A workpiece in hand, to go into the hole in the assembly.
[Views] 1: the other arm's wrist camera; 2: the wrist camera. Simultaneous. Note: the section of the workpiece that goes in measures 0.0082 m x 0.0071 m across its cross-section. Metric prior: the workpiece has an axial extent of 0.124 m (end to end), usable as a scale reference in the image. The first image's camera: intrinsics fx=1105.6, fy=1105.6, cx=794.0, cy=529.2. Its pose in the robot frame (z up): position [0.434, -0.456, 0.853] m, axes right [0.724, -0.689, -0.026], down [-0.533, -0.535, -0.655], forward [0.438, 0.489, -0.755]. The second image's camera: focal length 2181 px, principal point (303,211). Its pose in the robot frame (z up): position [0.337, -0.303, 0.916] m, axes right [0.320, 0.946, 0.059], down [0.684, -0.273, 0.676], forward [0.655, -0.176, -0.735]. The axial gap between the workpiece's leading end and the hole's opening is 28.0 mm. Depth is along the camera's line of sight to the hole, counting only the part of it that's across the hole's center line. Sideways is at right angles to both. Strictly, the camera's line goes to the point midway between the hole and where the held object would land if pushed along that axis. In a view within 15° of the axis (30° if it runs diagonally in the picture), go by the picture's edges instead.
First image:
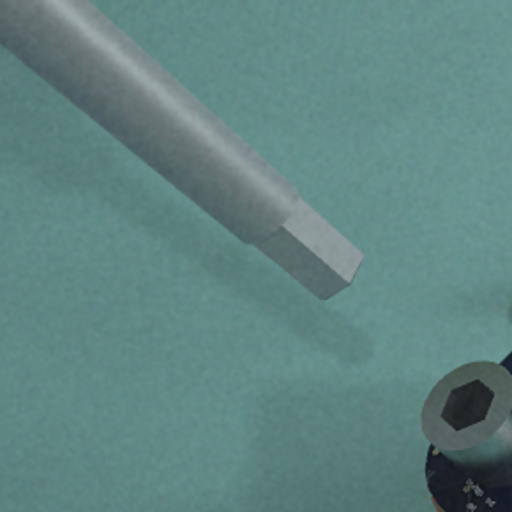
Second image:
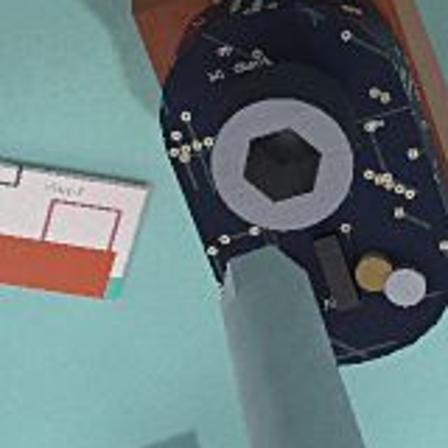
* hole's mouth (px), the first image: (467,404)
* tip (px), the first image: (339,275)
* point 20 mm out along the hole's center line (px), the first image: (380,317)
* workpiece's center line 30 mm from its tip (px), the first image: (98,68)
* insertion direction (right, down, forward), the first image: [0.27, 0.43, 0.86]
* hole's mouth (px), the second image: (282,165)
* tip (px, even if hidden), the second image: (262,286)
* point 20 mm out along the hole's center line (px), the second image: (268,248)
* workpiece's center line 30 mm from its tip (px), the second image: (295,410)
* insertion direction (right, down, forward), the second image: [0.05, -0.40, 0.91]
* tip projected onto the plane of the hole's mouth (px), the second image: (282,165)
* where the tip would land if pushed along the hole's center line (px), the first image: (467,404)

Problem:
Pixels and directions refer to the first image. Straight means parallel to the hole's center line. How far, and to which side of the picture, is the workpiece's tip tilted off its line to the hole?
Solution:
5° to the right

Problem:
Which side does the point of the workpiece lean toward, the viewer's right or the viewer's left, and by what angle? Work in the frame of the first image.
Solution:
The viewer's right, 5°

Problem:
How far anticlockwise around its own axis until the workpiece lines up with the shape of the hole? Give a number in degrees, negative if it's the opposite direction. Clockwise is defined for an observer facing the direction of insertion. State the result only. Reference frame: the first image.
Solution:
0

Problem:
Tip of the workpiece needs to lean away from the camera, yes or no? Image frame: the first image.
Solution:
Yes

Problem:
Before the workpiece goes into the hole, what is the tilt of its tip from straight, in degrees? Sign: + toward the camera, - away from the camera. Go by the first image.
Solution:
+11°

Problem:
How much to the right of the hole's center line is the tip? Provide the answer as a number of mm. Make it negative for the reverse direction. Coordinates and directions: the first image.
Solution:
0

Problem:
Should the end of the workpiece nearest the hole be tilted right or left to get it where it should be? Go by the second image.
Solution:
right

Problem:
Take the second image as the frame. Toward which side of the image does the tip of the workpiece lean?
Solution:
Left

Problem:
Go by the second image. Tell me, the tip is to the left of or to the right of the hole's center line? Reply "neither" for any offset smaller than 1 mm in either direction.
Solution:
neither
